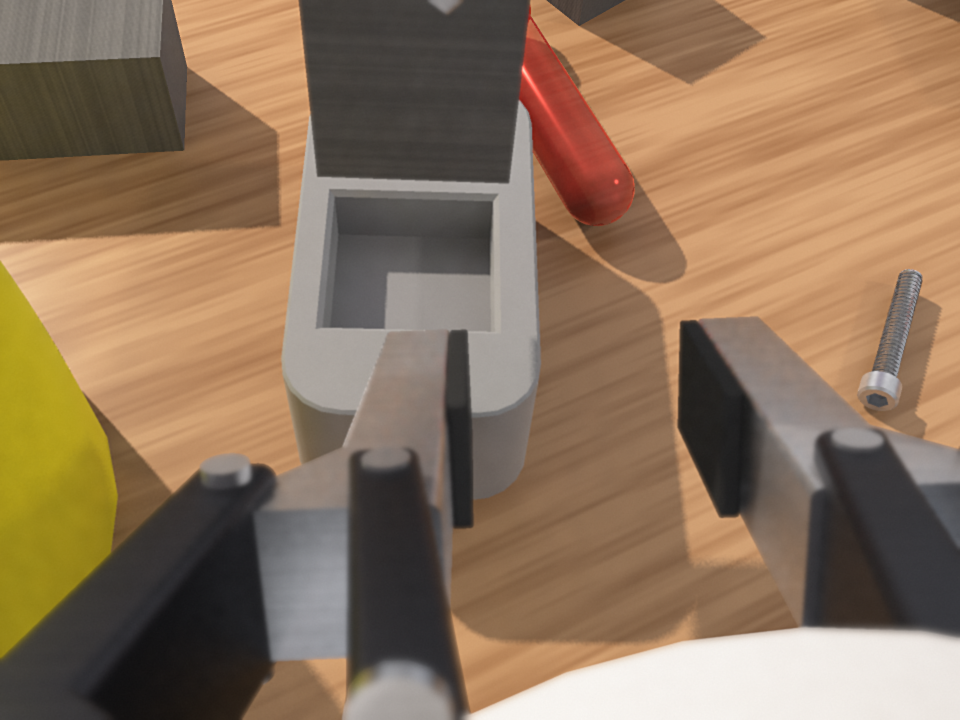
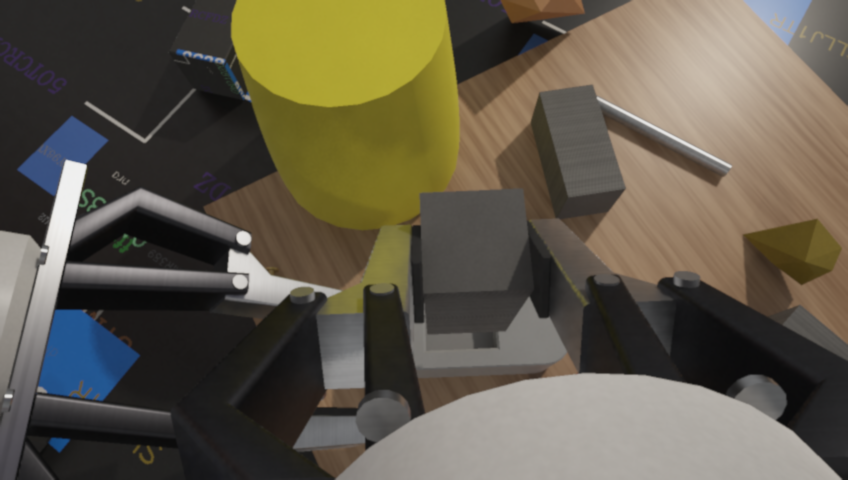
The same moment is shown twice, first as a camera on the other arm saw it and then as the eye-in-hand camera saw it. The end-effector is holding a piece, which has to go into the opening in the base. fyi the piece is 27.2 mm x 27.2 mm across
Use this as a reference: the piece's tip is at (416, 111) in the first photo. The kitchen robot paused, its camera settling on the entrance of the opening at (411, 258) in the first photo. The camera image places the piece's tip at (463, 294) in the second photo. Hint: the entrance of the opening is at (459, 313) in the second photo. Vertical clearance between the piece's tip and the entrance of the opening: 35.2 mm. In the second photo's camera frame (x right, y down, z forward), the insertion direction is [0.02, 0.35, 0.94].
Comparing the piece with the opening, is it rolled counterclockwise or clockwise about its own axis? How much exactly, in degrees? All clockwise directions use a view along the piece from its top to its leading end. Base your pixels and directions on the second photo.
0°
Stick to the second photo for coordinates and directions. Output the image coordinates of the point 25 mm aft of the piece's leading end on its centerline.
(467, 275)
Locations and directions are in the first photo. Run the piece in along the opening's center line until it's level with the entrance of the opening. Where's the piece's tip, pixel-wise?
(417, 258)
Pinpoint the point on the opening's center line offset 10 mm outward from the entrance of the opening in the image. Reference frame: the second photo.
(460, 308)
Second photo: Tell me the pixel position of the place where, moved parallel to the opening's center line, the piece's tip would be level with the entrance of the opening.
(459, 316)
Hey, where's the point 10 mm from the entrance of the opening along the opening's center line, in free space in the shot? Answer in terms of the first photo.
(411, 221)
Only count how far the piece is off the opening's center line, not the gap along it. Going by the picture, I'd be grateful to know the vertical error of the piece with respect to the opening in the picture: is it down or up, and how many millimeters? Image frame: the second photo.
Down, 0.9 mm
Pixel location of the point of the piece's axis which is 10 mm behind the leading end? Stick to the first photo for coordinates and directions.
(416, 59)
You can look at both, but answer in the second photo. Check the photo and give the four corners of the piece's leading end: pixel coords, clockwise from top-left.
(424, 260), (498, 256), (505, 331), (427, 334)
